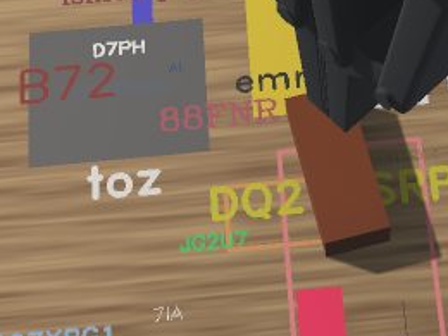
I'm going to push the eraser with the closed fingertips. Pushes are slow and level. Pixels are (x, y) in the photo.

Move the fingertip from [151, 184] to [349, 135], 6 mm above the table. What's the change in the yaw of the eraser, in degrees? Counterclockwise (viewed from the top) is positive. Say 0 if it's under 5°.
-49
